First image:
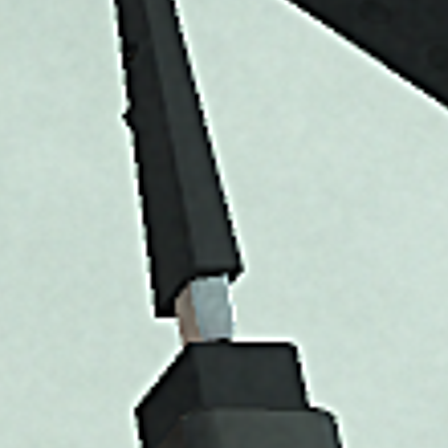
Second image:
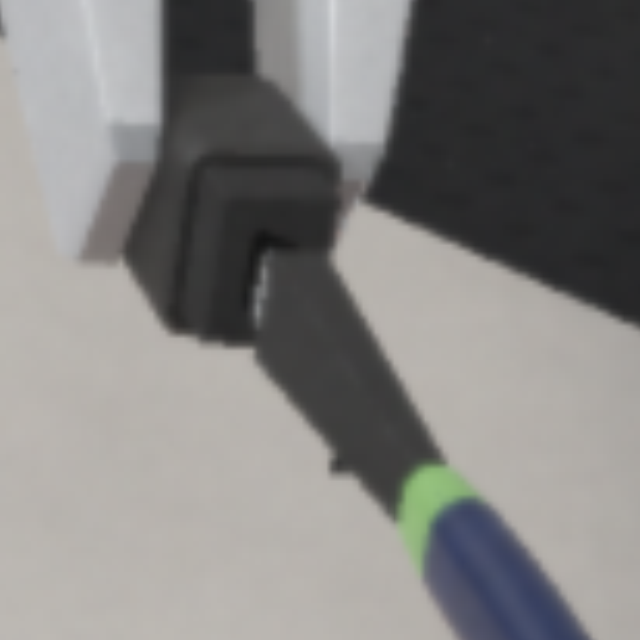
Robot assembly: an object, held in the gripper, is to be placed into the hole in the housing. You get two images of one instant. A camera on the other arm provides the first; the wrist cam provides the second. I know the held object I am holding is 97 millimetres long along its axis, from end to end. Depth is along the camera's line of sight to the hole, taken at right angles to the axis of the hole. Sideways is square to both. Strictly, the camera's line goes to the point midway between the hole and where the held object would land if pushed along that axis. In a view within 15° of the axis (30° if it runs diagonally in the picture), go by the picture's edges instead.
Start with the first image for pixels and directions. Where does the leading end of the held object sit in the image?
(209, 349)

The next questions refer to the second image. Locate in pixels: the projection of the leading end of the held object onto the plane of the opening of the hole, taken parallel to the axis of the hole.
(267, 274)

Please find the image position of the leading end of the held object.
(274, 284)

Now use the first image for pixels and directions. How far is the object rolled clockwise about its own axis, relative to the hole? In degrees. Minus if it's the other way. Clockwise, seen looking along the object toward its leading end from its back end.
0.0

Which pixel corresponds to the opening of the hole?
(212, 374)

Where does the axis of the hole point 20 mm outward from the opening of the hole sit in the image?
(167, 141)

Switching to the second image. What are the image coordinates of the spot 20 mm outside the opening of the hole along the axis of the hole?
(344, 376)

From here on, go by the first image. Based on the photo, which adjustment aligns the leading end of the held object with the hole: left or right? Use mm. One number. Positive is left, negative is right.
0

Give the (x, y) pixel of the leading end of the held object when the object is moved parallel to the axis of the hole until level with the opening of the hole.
(214, 375)

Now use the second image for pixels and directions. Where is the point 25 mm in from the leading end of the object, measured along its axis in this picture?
(369, 419)

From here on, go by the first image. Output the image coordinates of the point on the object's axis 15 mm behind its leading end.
(176, 174)

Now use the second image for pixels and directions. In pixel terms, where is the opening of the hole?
(270, 272)

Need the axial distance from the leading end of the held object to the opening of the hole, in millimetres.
2
